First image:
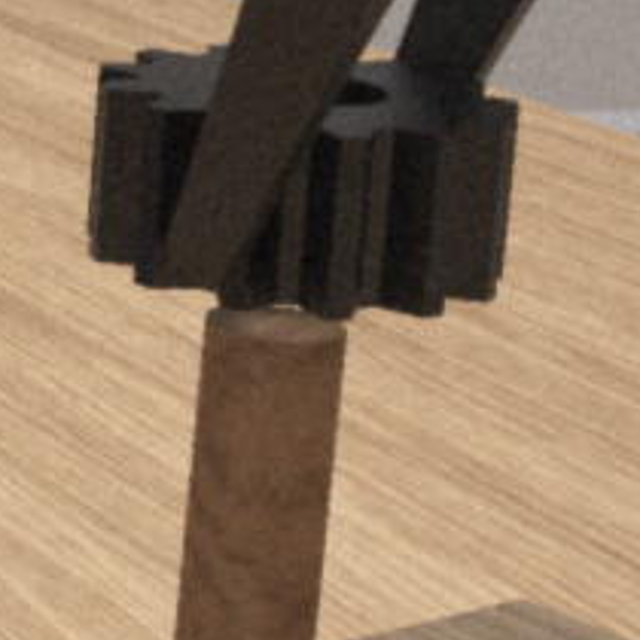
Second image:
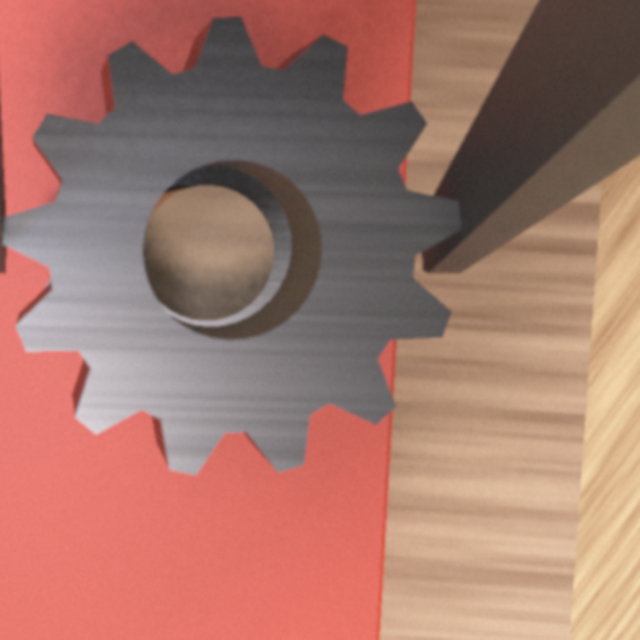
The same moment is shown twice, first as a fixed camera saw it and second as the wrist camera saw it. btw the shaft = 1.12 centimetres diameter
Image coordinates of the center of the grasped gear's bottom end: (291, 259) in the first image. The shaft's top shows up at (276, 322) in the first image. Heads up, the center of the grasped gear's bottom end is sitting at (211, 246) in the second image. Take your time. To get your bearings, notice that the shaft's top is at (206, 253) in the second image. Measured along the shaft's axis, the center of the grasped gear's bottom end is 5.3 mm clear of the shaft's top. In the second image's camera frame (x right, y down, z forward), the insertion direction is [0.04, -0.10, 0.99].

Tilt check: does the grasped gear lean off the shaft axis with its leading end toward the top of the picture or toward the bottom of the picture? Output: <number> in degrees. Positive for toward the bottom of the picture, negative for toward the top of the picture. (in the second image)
0
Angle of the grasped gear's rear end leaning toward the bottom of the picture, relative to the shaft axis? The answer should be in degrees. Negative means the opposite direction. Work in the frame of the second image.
0
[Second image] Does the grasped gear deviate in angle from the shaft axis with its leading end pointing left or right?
Left
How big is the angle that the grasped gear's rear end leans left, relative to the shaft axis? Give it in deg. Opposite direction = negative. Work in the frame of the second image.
-2
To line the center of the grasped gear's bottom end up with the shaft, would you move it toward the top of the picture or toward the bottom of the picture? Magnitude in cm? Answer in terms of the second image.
Down, 0.1 cm
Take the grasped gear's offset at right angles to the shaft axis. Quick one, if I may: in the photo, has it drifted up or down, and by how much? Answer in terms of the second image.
Up, 1 mm
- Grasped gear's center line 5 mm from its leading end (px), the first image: (296, 198)
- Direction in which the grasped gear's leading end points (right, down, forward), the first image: [-0.05, 0.98, 0.18]
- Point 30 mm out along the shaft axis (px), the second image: (236, 268)
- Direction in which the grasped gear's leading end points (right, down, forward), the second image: [0.00, -0.10, 0.99]
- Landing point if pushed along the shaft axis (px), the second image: (207, 244)
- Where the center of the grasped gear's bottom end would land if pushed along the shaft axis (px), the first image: (284, 325)
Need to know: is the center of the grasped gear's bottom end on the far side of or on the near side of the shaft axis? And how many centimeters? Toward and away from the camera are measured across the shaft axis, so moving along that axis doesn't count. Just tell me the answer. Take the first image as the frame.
0.0 cm
